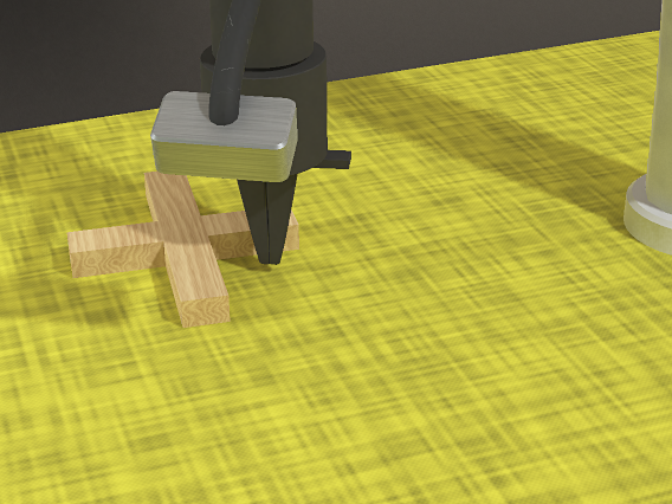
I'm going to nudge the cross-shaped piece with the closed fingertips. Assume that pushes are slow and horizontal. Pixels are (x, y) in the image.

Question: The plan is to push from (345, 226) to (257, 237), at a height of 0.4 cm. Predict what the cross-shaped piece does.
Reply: It slides along with almost no turn.
